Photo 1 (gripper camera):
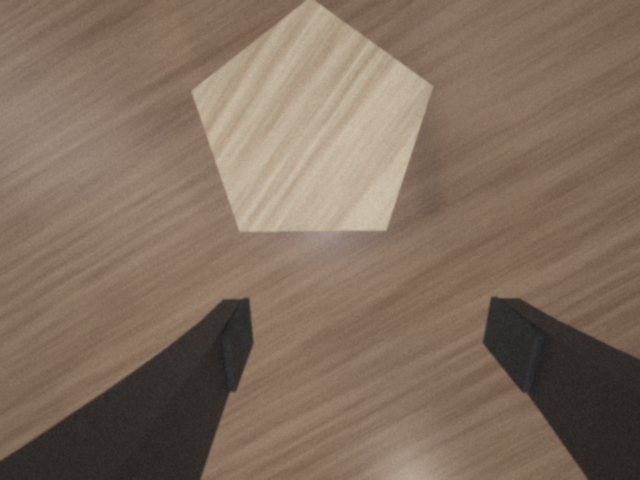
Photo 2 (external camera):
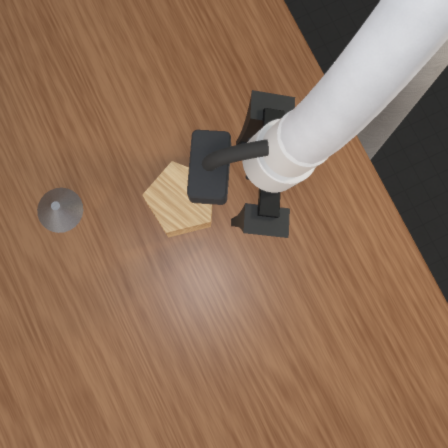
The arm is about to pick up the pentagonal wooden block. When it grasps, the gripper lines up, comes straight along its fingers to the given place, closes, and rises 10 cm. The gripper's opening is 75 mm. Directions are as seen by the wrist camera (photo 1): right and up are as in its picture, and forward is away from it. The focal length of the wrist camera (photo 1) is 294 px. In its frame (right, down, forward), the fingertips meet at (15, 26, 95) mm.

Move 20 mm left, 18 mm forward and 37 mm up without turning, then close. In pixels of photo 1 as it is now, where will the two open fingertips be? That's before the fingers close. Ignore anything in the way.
(210, 211) and (405, 209)

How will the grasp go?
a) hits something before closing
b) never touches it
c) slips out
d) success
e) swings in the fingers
d

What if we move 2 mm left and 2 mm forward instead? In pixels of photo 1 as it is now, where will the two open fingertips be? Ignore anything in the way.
(247, 318) and (475, 318)

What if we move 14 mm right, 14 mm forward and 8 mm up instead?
(298, 288) and (501, 287)
